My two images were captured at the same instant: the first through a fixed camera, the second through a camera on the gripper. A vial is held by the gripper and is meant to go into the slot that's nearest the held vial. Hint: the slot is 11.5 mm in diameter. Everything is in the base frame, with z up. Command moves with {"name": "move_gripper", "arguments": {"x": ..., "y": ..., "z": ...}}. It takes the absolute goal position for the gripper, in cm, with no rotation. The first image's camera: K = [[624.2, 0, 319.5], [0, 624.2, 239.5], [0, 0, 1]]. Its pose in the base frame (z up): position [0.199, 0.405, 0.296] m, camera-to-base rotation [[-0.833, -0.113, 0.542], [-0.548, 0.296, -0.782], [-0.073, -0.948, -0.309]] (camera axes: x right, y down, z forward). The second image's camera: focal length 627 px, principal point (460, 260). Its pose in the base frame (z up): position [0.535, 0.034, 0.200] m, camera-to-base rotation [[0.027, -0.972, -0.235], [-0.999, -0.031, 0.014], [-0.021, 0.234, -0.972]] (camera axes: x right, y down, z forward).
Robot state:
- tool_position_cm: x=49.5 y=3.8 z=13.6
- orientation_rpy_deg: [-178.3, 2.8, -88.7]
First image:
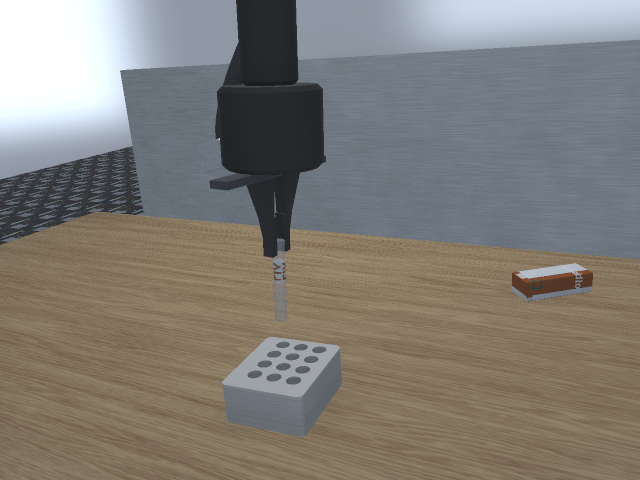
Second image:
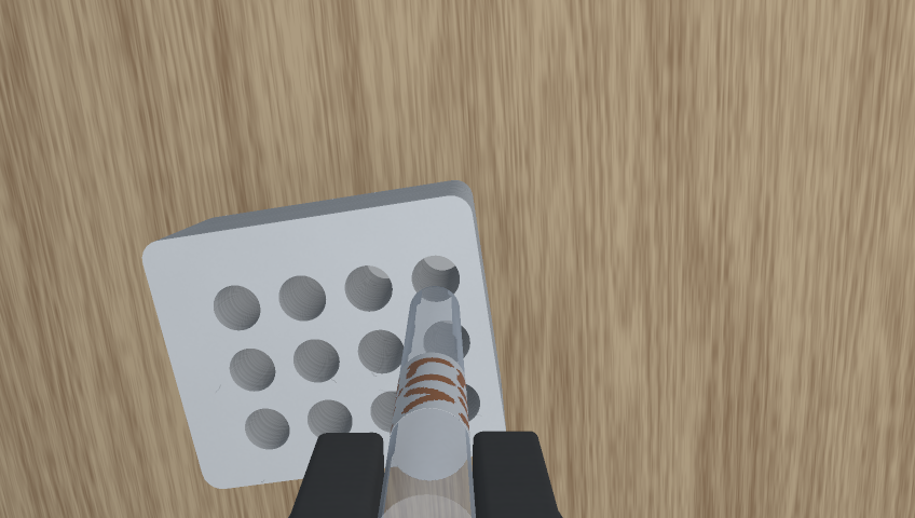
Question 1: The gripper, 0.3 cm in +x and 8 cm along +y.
{"name": "move_gripper", "arguments": {"x": 49.8, "y": 11.8, "z": 13.6}}
